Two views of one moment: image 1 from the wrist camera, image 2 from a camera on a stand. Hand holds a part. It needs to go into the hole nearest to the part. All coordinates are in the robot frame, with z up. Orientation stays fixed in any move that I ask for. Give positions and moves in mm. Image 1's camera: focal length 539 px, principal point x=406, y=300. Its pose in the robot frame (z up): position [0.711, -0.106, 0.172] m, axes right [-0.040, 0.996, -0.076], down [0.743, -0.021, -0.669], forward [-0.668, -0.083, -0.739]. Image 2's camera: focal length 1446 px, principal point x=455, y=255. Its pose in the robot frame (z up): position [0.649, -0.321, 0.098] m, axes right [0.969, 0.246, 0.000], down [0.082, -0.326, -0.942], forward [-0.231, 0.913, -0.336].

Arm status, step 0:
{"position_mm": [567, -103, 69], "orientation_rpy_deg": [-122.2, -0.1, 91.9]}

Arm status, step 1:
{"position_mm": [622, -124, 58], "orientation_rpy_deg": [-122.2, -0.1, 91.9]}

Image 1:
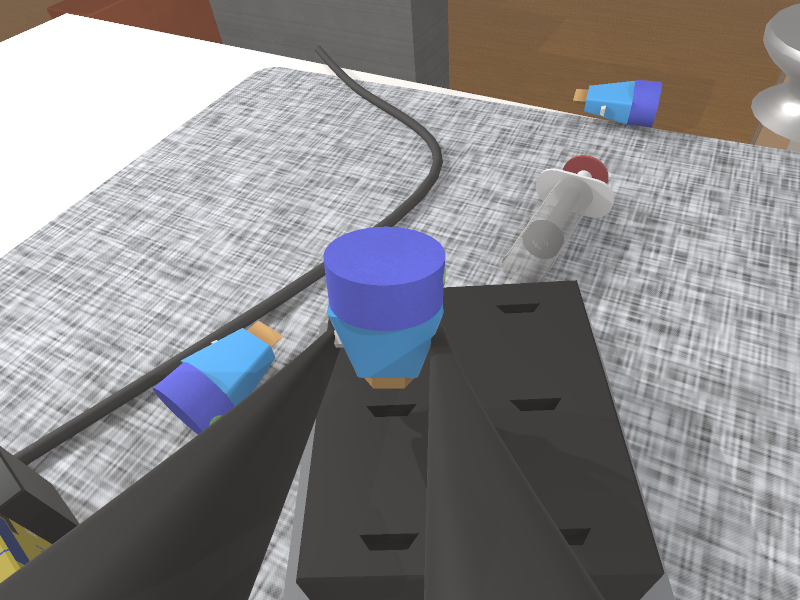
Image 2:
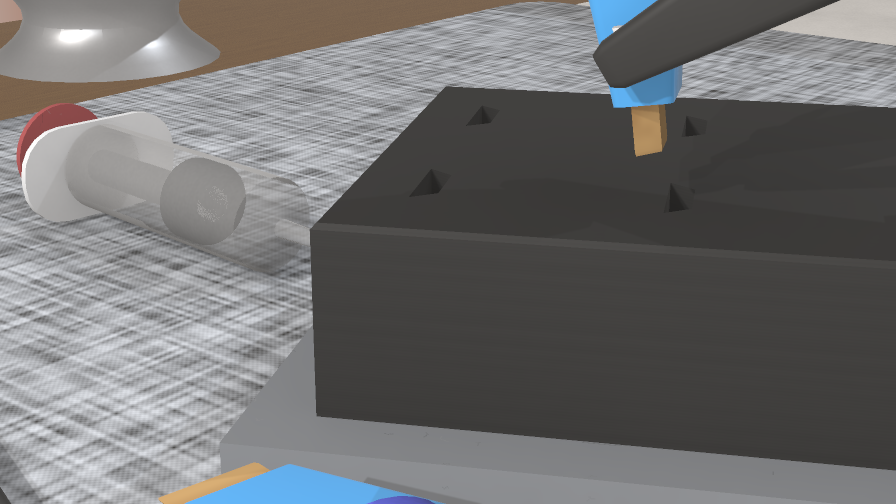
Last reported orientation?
[-122.2, -0.1, 91.9]
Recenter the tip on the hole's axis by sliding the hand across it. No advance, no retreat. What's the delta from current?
[4, 0, 0]
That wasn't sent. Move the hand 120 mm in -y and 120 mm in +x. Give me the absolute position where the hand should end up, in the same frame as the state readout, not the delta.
[742, -244, 58]
